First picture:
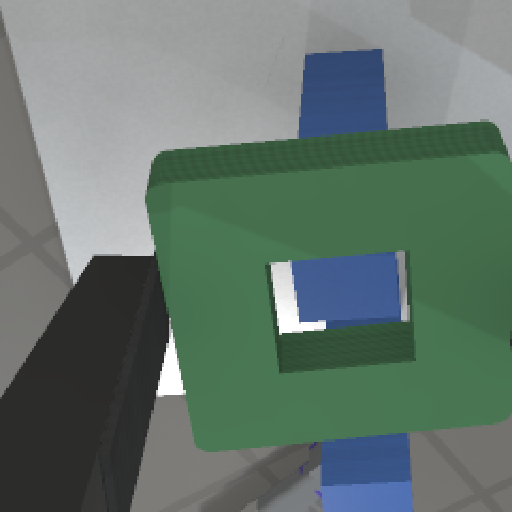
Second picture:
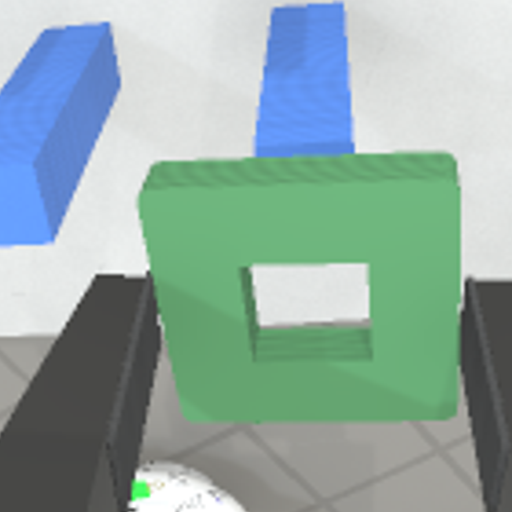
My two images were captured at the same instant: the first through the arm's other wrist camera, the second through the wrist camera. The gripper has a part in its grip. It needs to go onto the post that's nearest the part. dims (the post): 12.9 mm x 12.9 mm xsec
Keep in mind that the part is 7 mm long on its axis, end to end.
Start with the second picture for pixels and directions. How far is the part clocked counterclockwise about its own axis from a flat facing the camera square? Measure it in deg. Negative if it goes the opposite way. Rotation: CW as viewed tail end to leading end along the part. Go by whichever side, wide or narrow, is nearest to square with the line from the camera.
+10
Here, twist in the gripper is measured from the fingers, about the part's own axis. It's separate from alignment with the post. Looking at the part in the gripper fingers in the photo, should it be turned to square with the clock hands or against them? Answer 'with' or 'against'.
with
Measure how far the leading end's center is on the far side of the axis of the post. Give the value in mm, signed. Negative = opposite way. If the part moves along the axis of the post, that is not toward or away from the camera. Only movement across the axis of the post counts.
+8
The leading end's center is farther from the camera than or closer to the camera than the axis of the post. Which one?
farther
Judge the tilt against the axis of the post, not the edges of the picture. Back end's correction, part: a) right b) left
a
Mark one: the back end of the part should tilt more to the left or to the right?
right
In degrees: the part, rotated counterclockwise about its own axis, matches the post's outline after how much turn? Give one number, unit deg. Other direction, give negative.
0
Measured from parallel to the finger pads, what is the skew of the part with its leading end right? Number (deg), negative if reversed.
+3
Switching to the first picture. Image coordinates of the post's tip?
(345, 279)
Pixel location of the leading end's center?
(339, 275)
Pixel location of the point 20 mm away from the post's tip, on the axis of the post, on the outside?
(343, 391)
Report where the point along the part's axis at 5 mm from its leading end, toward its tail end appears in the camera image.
(341, 302)
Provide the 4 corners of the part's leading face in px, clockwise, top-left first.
(149, 150), (499, 117), (501, 381), (200, 411)
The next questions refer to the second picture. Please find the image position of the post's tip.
(307, 186)
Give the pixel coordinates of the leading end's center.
(311, 281)
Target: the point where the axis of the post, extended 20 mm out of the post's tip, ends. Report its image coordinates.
(305, 276)
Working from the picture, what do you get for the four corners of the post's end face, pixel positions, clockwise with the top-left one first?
(253, 147), (353, 140), (359, 224), (264, 230)
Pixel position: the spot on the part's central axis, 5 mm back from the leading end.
(308, 305)
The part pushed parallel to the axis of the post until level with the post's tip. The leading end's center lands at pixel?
(312, 238)
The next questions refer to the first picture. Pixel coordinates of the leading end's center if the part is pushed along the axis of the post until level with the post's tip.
(340, 225)
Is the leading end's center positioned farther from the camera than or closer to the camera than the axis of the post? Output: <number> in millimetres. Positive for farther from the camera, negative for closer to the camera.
-8
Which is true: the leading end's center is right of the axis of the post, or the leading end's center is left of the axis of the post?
left
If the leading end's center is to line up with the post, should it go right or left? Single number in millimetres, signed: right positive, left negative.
+1
